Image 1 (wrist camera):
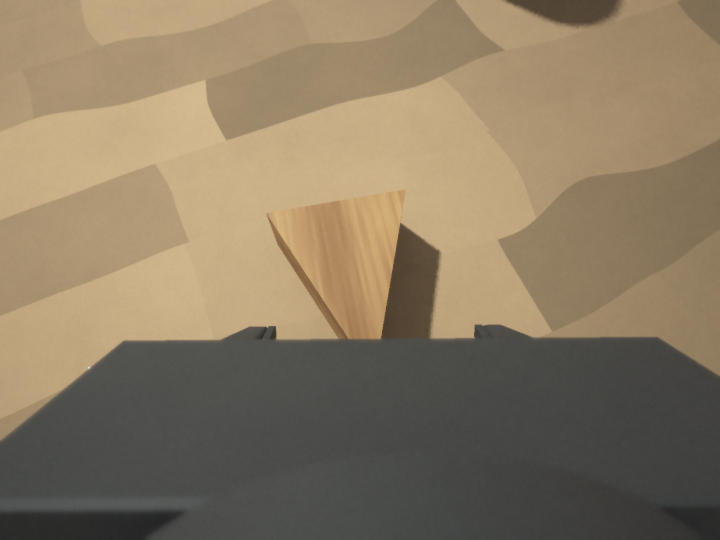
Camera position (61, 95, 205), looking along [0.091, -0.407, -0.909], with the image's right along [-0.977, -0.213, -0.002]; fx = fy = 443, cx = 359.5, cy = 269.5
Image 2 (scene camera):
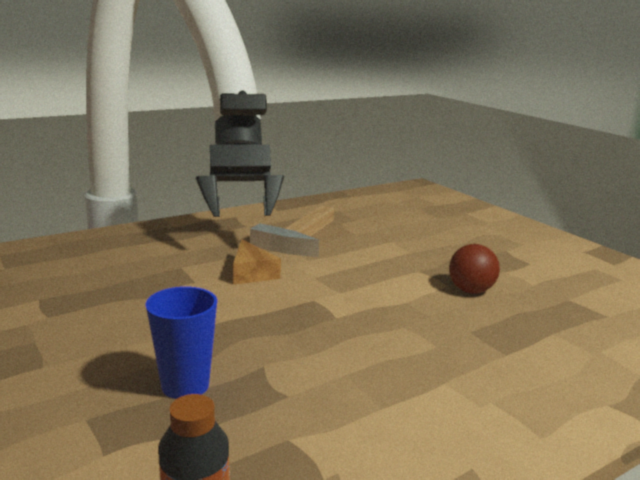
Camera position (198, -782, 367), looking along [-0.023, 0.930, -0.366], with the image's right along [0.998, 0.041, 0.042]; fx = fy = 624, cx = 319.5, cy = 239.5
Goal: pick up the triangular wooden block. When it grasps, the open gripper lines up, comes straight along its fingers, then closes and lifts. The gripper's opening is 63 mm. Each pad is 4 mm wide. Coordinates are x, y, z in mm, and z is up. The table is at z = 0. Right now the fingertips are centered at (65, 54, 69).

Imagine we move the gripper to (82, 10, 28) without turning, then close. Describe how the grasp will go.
It's held firmly, and lifts cleanly.

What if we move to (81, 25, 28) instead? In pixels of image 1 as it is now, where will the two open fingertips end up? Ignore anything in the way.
(276, 288) and (422, 287)

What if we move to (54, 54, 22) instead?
(321, 369) and (474, 368)

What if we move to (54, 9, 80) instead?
(341, 201) and (529, 200)
